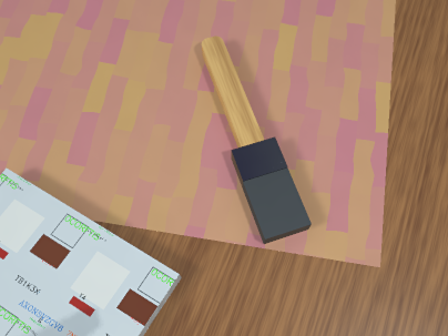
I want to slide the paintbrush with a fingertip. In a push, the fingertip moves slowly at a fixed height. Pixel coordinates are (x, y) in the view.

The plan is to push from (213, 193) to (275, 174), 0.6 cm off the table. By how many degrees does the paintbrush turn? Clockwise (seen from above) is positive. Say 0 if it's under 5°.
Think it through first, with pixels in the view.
In the view, it goes mostly right.
The center of mass is at (251, 144).
The push's line passes below the center of mass.
Pushing right, below the center of mass, turns it counterclockwise.
Answer: -17
